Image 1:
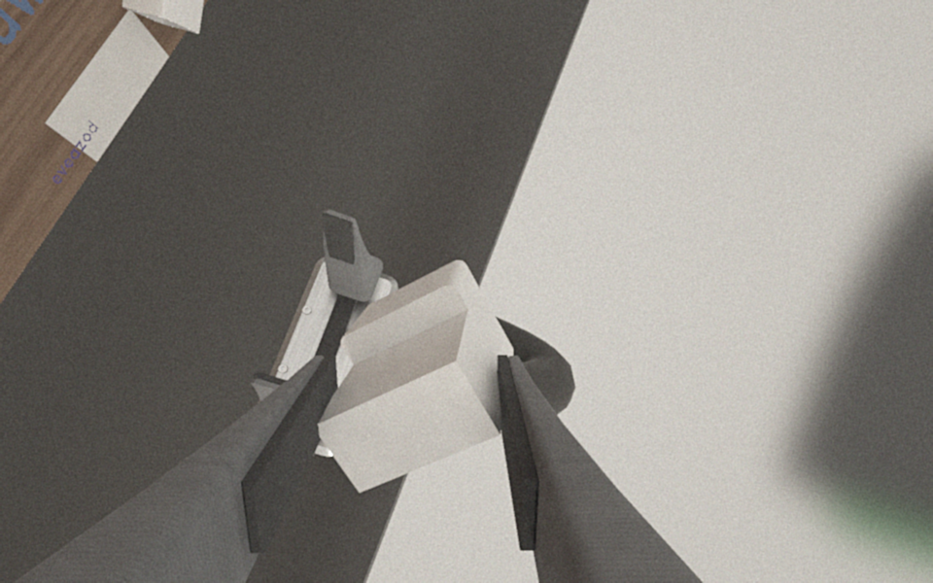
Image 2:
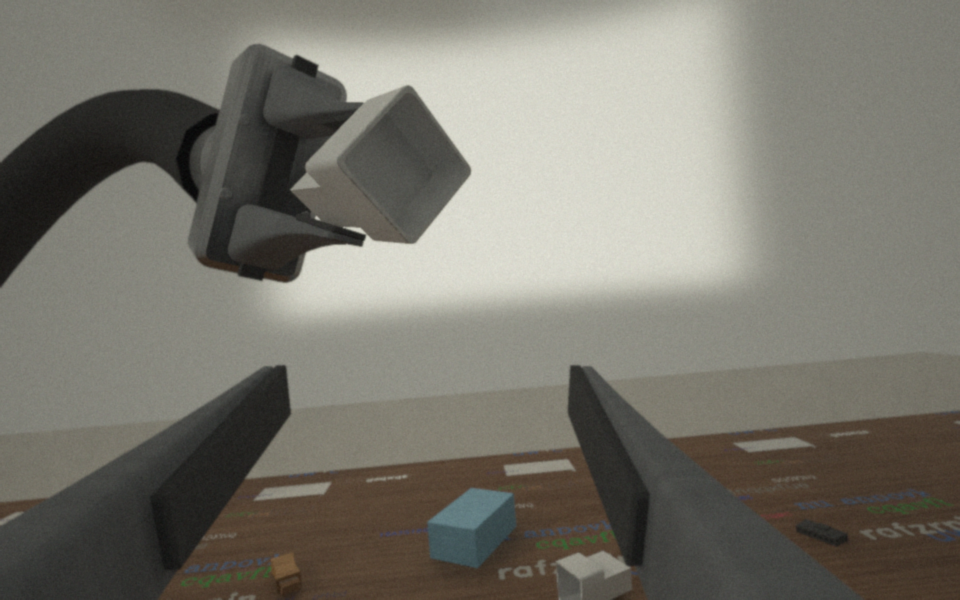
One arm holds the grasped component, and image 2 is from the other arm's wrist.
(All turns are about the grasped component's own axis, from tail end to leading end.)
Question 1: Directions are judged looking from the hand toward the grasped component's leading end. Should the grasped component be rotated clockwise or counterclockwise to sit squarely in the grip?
Clockwise

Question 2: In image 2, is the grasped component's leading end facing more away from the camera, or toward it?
Toward

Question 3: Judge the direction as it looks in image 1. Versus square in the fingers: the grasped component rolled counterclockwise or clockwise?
Counterclockwise

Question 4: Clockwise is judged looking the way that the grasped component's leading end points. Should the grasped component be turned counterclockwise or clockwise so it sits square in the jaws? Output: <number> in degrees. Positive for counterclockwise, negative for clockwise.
-29
